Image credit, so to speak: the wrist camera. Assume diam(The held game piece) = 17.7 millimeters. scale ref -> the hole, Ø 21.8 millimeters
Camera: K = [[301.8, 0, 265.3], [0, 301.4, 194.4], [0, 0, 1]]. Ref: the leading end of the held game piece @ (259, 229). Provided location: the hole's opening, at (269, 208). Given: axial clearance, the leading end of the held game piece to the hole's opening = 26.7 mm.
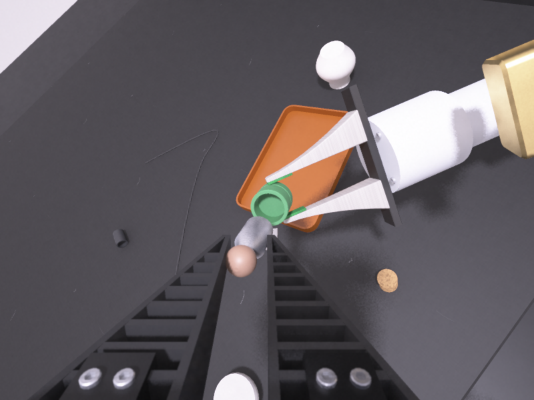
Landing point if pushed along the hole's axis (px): (268, 213)
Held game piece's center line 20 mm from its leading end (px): (250, 244)

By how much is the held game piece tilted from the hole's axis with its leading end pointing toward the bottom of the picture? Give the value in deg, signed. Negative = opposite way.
-2

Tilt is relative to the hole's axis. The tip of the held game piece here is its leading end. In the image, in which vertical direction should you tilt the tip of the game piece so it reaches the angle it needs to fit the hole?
Down

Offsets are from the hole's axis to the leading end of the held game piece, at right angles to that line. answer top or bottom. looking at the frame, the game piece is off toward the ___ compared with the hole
bottom

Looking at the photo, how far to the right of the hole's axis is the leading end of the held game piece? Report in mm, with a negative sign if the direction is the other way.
-0.3
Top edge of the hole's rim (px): (269, 193)
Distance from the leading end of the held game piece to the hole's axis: 3.9 mm
